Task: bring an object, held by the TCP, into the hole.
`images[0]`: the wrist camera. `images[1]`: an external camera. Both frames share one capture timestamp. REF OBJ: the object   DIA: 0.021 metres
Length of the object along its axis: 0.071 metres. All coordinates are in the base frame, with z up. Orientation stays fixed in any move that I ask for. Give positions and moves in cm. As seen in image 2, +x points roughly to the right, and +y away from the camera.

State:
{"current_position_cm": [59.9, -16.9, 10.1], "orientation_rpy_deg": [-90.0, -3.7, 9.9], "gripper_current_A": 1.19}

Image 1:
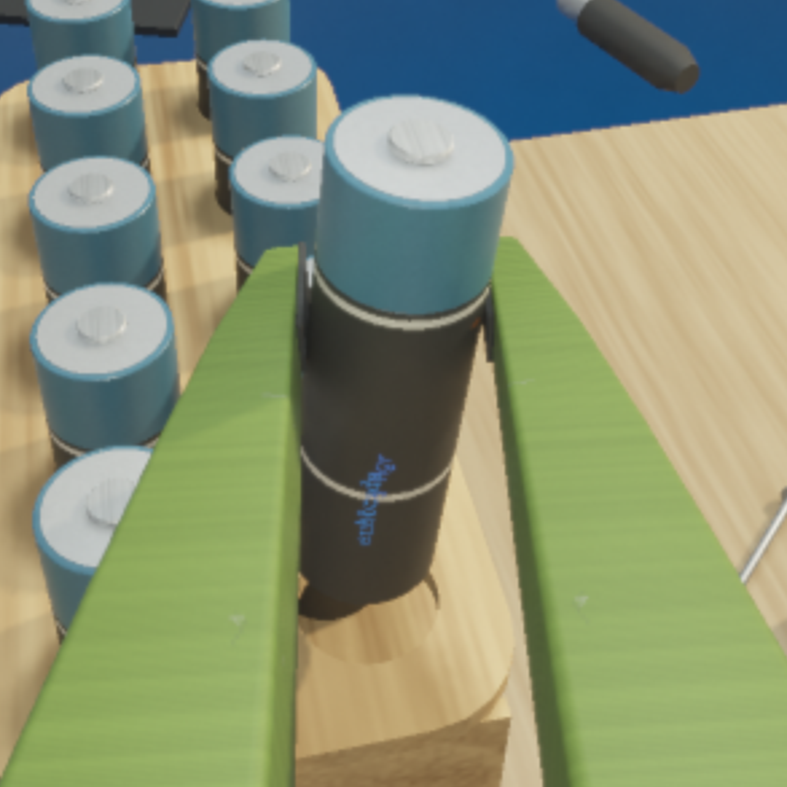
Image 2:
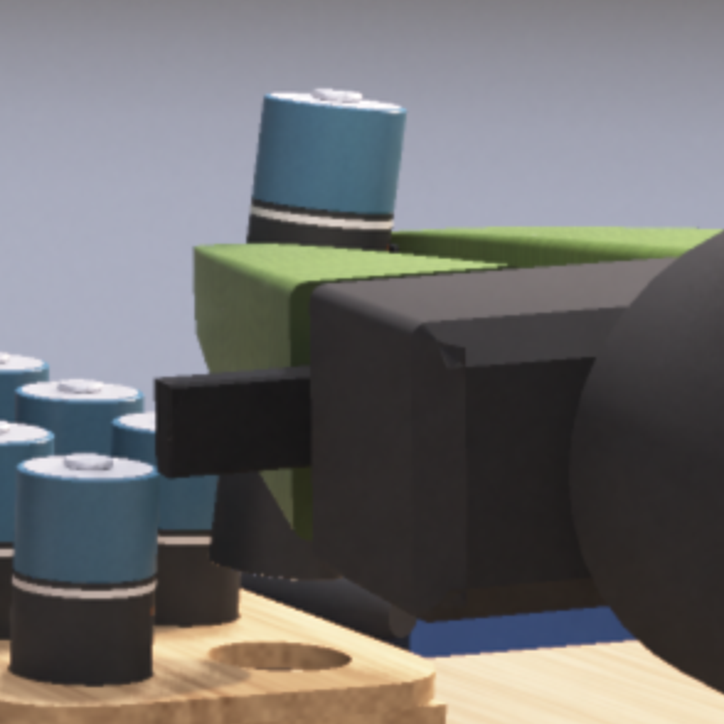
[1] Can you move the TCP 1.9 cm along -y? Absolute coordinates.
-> [59.9, -18.8, 10.1]
